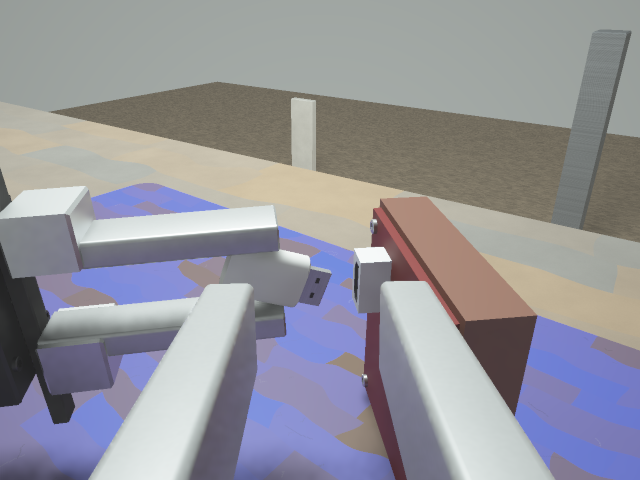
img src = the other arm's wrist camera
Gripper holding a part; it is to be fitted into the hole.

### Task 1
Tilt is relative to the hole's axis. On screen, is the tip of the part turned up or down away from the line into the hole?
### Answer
down

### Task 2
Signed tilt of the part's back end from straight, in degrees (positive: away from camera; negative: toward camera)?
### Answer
-14°

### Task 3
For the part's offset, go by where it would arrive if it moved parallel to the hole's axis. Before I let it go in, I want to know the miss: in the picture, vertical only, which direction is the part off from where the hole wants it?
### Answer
Down

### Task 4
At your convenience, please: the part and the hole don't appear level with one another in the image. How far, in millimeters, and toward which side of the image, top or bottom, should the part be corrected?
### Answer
Toward the top, 1.4 mm
